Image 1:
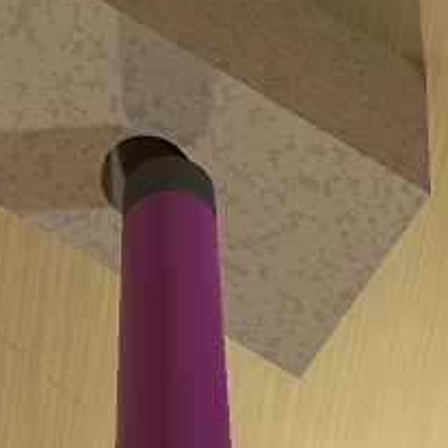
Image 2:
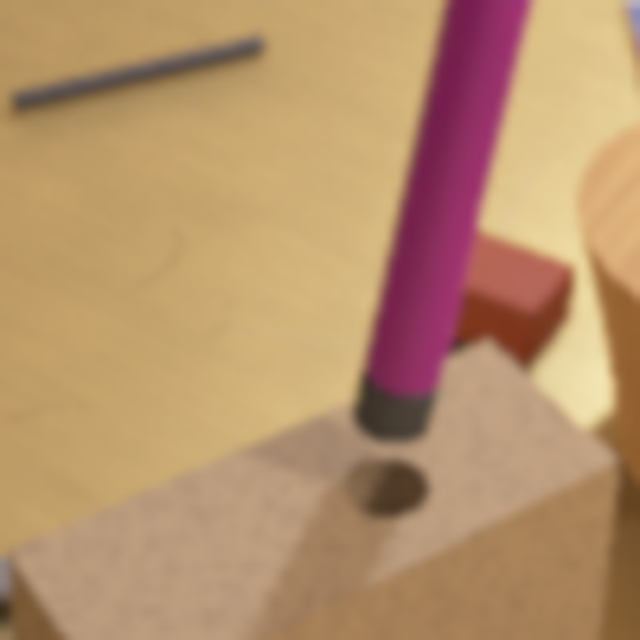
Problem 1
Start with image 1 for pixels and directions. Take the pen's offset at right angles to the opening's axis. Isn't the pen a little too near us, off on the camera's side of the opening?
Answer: Yes
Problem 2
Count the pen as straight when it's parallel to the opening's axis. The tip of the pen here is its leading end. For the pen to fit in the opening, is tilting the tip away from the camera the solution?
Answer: Yes
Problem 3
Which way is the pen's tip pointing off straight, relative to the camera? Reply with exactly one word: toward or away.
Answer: toward
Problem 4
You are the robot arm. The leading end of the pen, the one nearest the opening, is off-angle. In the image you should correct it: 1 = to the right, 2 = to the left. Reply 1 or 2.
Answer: 1
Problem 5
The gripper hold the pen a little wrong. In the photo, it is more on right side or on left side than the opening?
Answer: Right side
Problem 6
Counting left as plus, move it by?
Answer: 2.9 mm
